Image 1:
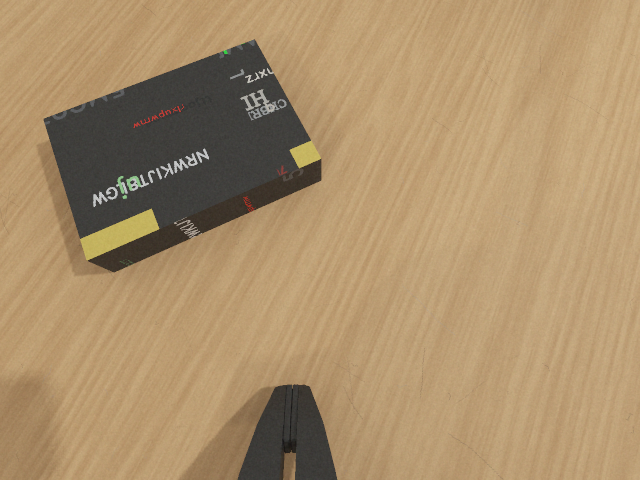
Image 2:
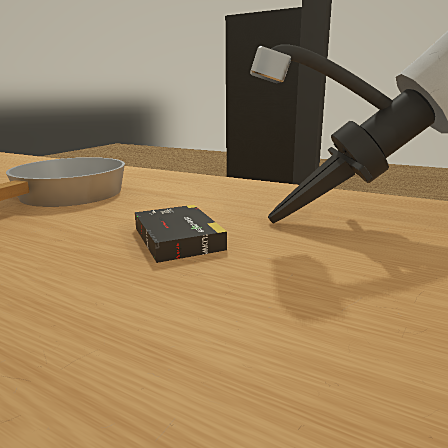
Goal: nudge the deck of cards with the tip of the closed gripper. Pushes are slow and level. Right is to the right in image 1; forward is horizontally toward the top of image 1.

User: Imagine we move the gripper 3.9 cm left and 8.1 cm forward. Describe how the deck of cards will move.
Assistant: It slides along with almost no turn.
